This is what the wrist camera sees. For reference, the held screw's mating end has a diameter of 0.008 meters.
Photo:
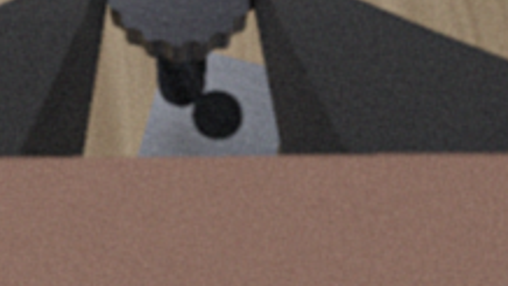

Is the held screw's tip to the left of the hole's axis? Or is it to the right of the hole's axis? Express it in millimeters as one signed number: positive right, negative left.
-6.3
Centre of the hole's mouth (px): [217, 114]
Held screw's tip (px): [181, 84]
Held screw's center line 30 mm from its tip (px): [180, 15]
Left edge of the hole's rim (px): [191, 113]
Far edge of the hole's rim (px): [218, 89]
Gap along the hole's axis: 16.5 mm
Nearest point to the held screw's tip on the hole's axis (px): [220, 85]
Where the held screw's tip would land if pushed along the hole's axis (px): [181, 113]
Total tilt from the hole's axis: 0°
